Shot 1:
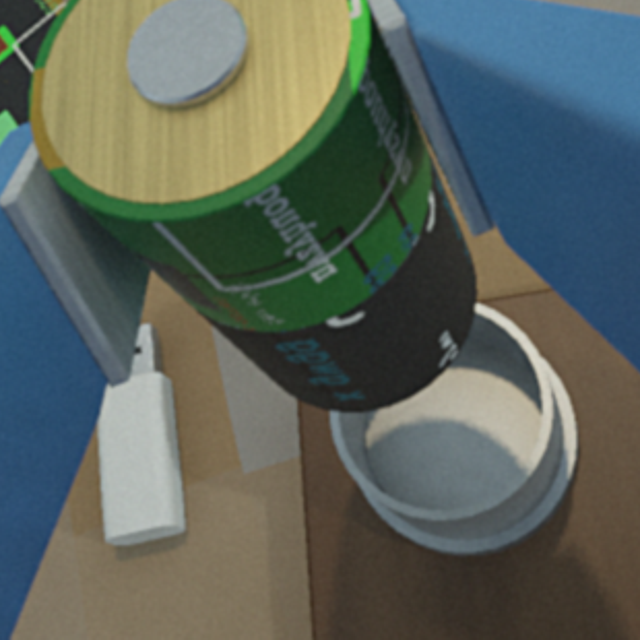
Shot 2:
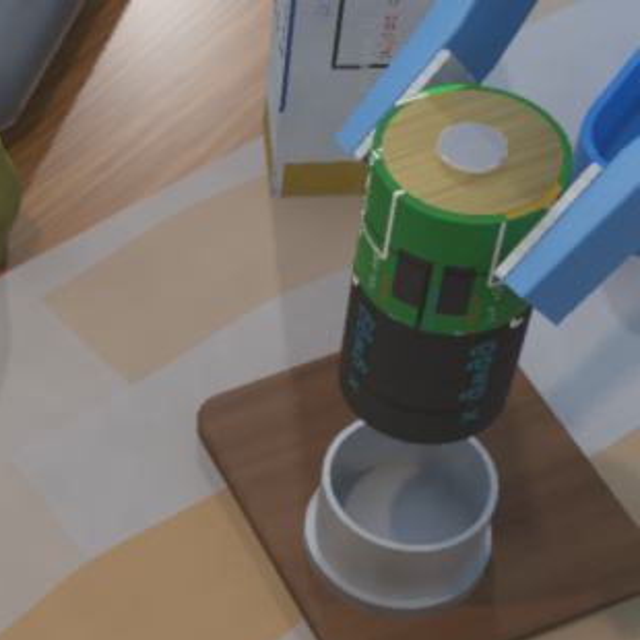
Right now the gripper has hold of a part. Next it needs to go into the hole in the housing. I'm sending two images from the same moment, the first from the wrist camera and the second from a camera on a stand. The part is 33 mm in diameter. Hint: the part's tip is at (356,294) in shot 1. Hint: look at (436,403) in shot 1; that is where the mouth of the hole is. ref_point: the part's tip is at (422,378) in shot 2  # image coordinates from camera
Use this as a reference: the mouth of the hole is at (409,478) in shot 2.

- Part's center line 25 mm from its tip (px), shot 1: (304,219)
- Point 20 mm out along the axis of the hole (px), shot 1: (411,368)
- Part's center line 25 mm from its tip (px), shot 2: (441,293)
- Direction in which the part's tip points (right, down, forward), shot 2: [0.07, 0.57, 0.82]
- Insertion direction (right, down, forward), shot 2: [0.07, 0.57, 0.82]
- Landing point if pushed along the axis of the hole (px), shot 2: (396,495)
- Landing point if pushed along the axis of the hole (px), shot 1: (418,377)

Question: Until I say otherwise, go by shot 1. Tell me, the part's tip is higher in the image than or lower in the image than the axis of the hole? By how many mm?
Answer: 4.6 mm higher

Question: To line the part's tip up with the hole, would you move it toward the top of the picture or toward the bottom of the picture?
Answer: Down
